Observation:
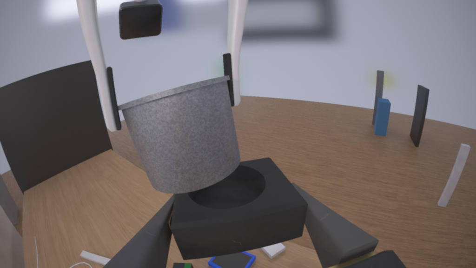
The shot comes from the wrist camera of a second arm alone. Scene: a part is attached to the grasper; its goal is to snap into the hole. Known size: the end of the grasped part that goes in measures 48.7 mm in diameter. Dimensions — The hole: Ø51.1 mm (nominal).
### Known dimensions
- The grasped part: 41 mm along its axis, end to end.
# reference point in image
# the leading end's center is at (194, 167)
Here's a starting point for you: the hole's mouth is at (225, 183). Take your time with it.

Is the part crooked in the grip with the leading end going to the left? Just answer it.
no

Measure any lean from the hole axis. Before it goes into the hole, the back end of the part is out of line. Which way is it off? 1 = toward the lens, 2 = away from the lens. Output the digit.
2

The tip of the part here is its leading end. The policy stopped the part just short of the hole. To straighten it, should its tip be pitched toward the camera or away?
Its tip should be pitched away from the camera.

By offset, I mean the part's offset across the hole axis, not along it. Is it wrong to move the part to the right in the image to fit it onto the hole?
No

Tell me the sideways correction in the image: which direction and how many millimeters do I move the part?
Right, 16.5 mm

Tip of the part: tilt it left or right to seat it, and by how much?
Left by 8°

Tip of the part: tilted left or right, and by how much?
Right by 8°

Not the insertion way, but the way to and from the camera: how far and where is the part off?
15.5 mm too close to the camera
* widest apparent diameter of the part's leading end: 93 px
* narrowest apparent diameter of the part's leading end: 38 px
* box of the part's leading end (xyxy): [151, 148, 240, 193]
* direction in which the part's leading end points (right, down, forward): [0.21, 0.94, 0.28]
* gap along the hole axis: 22.7 mm
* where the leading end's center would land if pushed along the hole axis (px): (201, 201)
